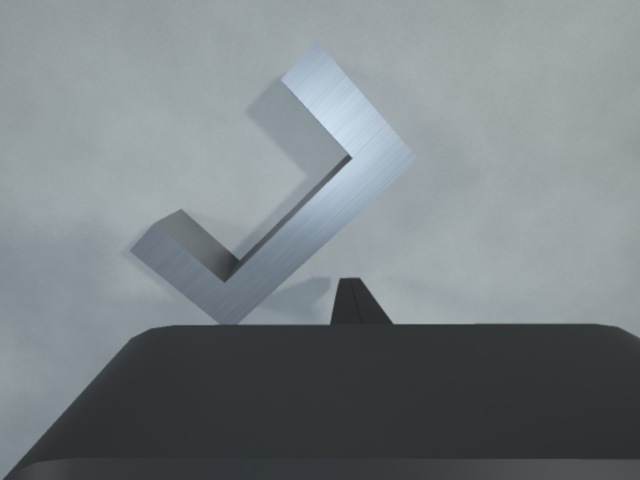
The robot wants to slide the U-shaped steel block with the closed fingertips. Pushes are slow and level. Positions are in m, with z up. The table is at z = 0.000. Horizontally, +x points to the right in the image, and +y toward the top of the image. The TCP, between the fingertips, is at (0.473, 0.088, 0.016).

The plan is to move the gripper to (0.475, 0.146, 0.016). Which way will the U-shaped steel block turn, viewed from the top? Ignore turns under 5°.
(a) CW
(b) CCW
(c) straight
b
